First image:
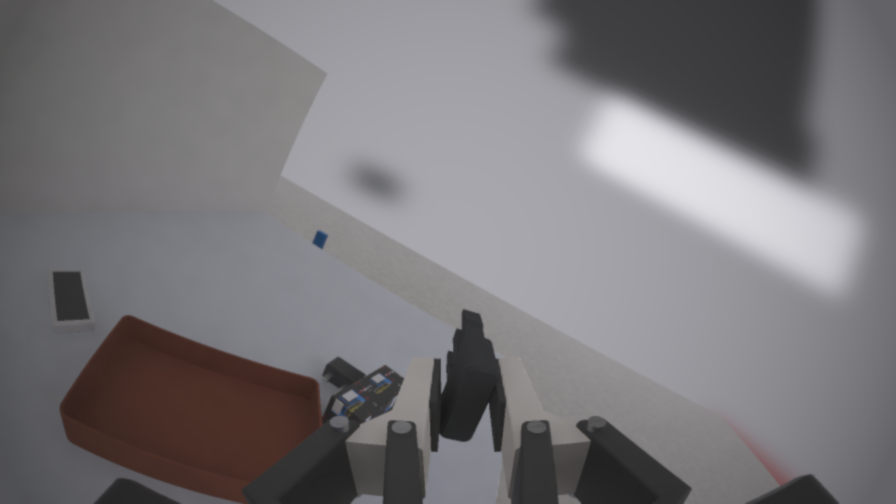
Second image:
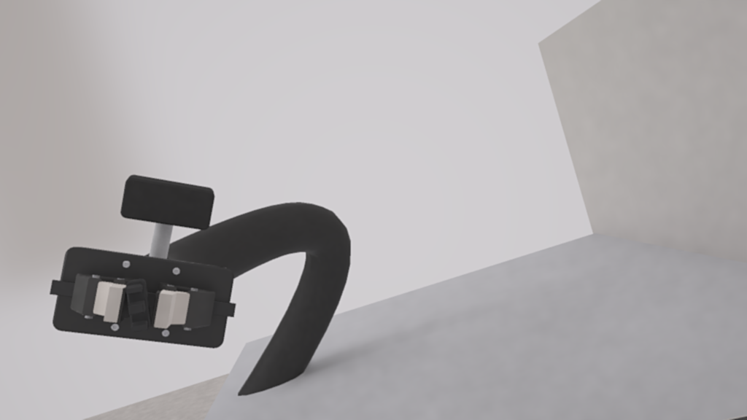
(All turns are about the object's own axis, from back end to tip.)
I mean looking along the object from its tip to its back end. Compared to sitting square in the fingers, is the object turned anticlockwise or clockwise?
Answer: anticlockwise
